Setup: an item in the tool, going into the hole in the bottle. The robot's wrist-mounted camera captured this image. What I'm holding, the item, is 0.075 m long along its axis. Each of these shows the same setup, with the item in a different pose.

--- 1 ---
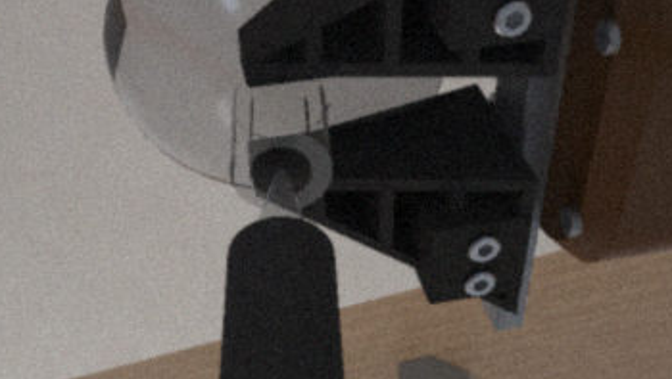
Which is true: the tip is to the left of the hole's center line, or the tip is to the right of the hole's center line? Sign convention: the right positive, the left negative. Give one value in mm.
0.0
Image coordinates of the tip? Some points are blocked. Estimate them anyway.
(280, 173)
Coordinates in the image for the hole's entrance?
(281, 172)

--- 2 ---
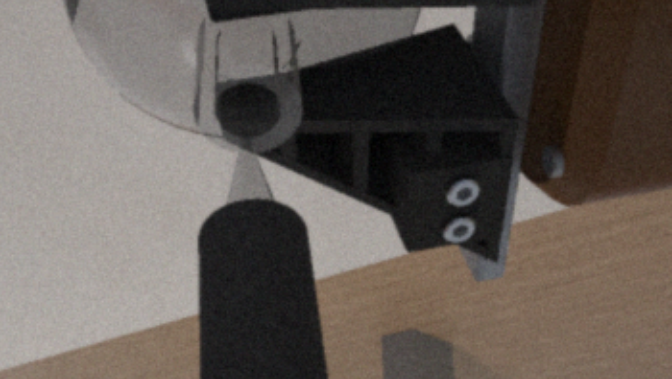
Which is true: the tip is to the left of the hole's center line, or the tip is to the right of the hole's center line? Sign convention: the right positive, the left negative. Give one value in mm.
-0.3
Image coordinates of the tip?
(246, 147)
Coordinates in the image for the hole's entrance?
(248, 110)

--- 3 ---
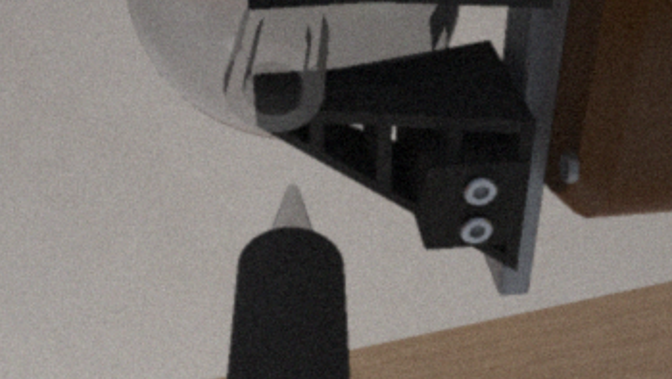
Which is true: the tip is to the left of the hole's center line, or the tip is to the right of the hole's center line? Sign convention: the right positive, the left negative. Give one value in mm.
5.1
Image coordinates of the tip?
(292, 188)
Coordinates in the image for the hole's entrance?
(273, 89)

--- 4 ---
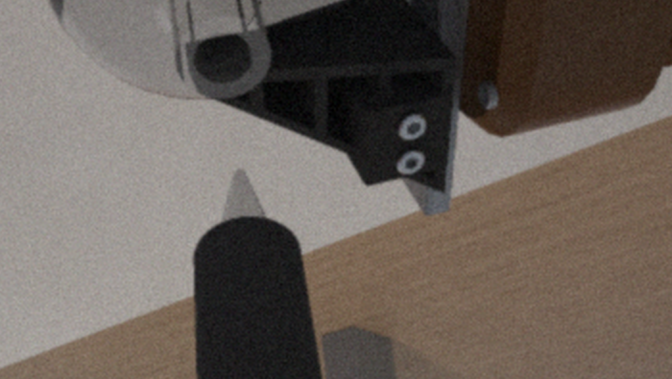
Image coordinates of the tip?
(239, 173)
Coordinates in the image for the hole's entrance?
(223, 58)

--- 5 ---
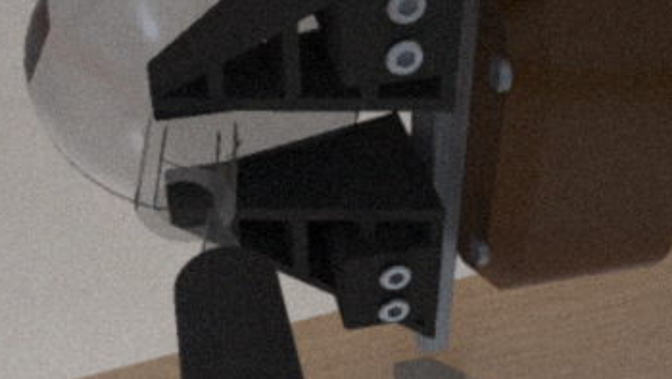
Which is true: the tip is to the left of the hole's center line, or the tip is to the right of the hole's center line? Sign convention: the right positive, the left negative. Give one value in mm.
4.4
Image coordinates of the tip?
(214, 215)
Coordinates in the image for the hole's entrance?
(184, 205)

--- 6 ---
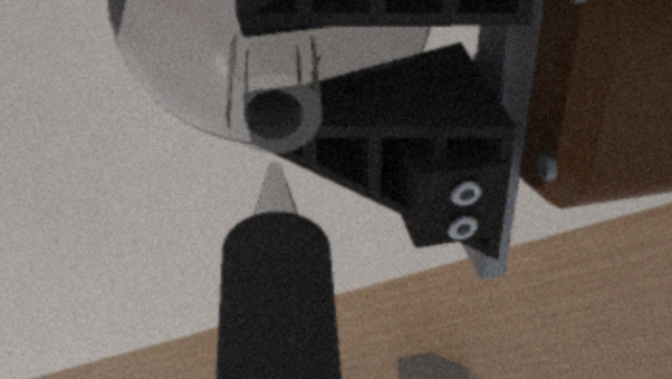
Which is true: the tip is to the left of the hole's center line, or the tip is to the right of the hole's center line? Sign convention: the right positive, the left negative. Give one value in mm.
0.0
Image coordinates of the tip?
(274, 166)
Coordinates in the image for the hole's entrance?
(273, 115)

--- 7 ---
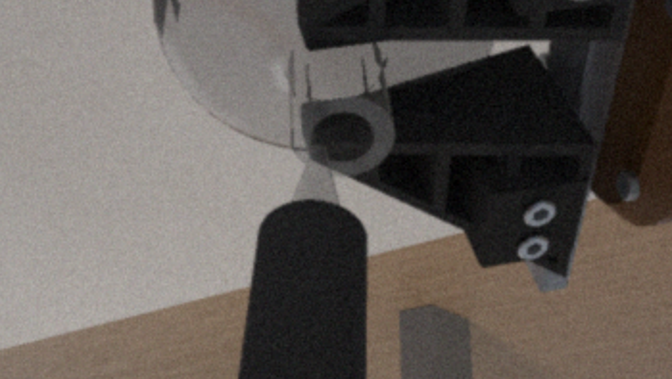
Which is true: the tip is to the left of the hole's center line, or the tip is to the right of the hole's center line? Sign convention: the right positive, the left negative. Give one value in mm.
-3.4
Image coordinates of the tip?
(319, 148)
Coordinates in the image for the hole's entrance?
(342, 137)

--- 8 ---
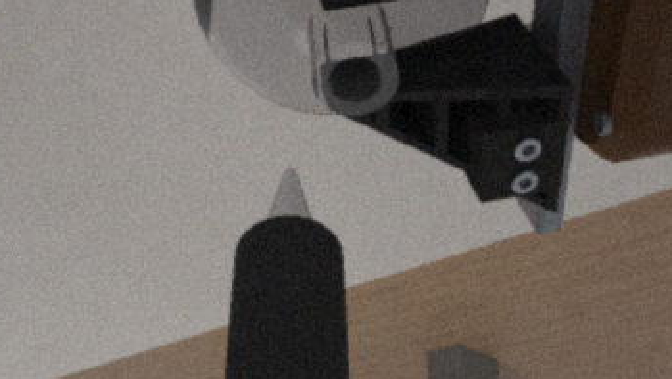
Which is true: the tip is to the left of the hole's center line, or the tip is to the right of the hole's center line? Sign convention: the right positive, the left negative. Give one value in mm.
-11.6
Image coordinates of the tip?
(290, 172)
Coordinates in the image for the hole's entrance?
(355, 80)
